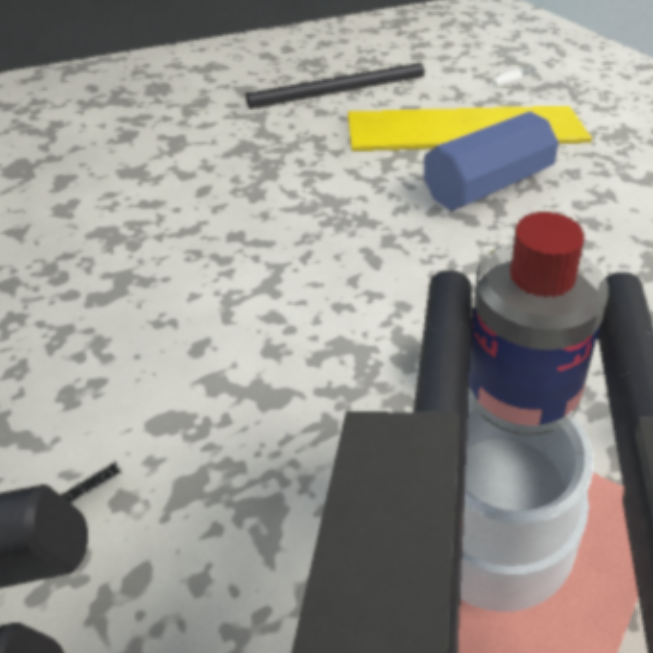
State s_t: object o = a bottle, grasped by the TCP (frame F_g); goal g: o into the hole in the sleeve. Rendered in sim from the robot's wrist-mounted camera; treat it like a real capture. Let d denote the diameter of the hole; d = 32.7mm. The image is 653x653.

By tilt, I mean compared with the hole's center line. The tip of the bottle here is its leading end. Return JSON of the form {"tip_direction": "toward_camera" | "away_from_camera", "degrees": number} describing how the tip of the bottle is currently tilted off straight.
{"tip_direction": "away_from_camera", "degrees": 2}

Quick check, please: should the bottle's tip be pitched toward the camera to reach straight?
Yes

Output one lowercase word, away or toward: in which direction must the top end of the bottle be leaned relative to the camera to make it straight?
away

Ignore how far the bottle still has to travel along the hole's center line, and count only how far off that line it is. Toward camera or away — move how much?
9 mm toward the camera.
